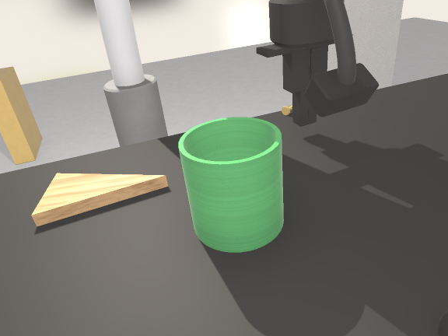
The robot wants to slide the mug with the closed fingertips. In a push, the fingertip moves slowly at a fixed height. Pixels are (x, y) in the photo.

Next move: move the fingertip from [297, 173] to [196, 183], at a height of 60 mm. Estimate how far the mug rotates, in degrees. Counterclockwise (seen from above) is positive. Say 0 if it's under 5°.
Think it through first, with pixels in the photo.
In the photo, it goes mostly left.
The center of mass is at [236, 183]. Projected to the push's height, it's at [233, 153].
The push's line passes below the center of mass.
Pushing left, below the center of mass, turns it clockwise.
Answer: -49
